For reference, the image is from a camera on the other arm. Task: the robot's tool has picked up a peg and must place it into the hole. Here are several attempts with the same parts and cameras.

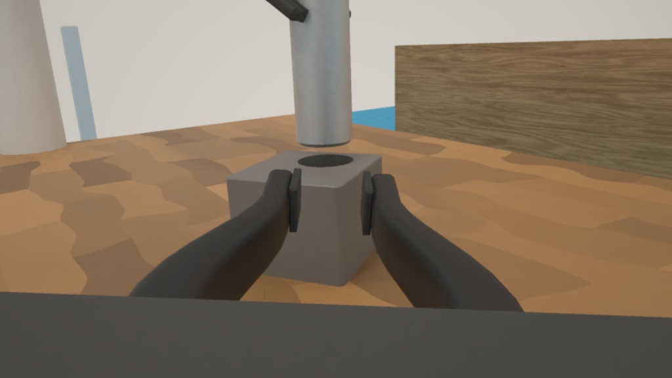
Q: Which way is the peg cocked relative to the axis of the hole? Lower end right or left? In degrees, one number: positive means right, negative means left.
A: 0

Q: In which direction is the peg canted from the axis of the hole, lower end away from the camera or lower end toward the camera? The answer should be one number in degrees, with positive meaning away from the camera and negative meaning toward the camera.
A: 0
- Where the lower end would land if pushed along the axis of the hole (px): [325, 160]
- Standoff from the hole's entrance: 10.0 mm

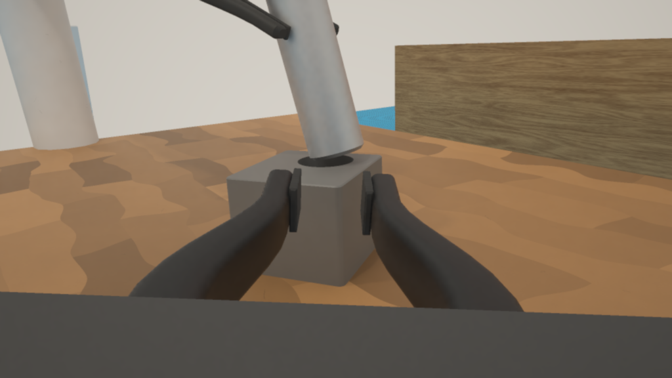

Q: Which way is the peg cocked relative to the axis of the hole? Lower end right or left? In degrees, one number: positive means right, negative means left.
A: 13

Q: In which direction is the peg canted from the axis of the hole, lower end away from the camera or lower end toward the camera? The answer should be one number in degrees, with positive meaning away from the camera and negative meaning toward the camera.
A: -6
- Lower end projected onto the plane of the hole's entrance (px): [337, 160]
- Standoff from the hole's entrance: 3.9 mm

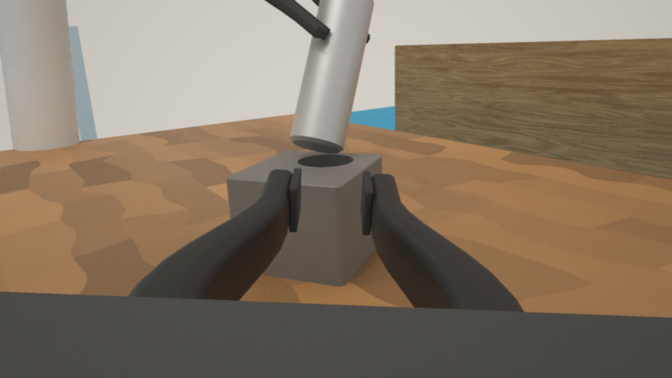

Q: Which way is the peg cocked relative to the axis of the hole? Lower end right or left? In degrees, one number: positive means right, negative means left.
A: -15

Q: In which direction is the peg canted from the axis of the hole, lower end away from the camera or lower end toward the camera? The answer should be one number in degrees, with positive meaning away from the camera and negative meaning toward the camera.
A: -22
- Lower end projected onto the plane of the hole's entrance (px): [316, 159]
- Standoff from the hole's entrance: 7.0 mm

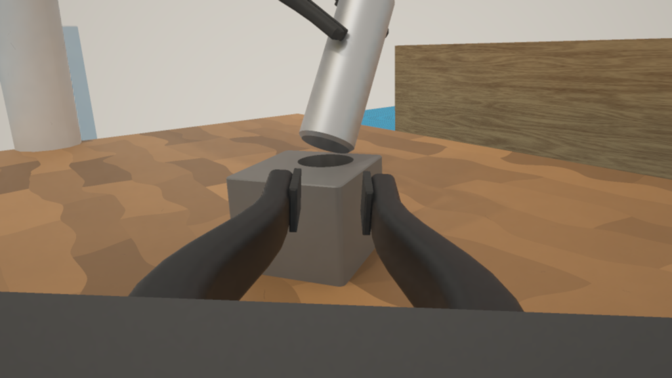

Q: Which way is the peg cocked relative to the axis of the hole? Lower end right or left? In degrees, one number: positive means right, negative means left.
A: -18

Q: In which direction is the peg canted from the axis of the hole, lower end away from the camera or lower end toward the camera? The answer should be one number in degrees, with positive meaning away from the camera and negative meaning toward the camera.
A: -26
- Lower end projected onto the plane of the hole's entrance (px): [326, 163]
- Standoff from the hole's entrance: 10.1 mm

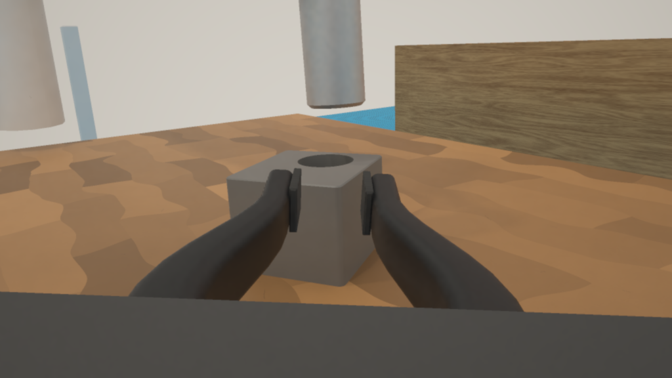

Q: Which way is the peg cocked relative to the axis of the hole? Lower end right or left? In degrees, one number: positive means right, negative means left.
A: 2

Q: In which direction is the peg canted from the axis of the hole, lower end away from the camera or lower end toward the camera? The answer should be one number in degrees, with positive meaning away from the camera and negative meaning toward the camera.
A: -2
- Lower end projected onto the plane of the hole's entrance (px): [338, 161]
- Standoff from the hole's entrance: 30.2 mm

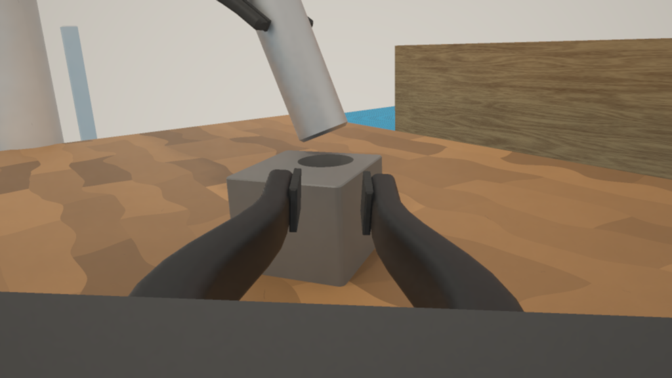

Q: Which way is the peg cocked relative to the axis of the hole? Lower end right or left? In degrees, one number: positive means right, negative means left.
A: 19

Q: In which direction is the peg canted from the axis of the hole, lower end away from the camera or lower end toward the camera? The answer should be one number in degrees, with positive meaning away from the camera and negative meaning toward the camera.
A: -10
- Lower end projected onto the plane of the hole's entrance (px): [325, 151]
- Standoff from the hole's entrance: 10.5 mm

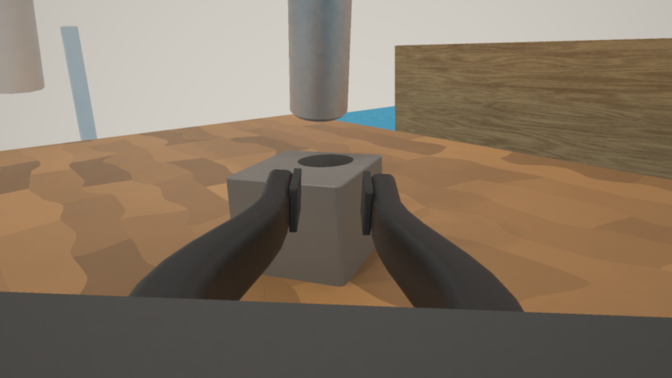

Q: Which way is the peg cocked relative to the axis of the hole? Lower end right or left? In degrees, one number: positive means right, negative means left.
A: -3

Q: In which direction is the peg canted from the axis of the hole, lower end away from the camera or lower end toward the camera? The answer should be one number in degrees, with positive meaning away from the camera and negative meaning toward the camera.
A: 13
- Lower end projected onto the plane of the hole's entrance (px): [320, 160]
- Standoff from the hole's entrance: 26.6 mm
